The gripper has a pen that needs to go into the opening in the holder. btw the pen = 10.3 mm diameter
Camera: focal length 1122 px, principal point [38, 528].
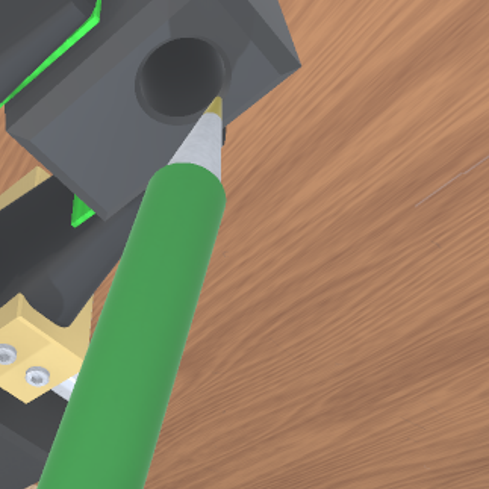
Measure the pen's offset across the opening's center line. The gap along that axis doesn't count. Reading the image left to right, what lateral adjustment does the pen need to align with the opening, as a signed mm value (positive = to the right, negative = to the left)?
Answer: -4.0 mm
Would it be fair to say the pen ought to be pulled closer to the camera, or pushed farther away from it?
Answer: pulled
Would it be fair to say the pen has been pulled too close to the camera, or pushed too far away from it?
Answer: pushed
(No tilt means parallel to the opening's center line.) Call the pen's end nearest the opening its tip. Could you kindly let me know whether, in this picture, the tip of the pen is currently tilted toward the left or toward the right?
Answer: The tip is tilted toward the right.
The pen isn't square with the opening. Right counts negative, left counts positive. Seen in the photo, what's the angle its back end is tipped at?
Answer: 17°
